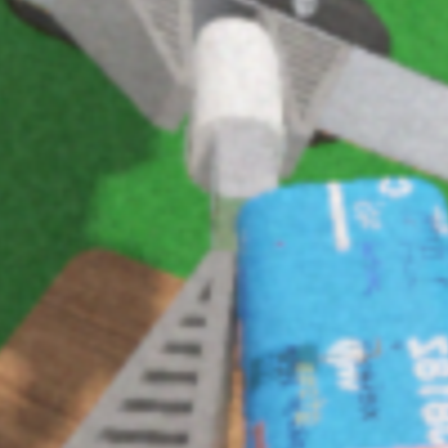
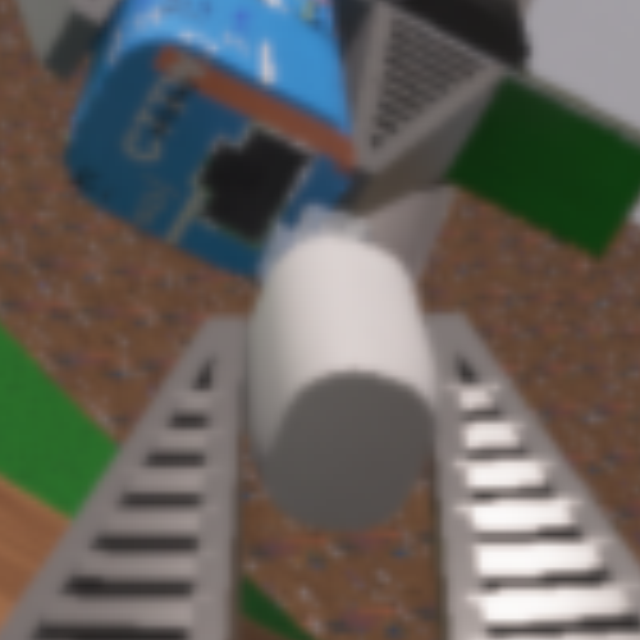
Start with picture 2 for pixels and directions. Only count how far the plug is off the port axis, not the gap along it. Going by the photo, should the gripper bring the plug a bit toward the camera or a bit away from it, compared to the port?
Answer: A bit toward the camera, 6 mm.
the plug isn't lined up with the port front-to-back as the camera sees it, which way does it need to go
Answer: forward, toward the camera
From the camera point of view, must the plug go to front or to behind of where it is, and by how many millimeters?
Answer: To front, 6 mm
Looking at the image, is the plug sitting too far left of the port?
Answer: No
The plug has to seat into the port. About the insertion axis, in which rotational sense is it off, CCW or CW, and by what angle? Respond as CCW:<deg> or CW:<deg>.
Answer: CCW:9
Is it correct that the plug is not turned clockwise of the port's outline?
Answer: Yes
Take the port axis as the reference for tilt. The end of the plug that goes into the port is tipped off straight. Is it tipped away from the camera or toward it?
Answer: away
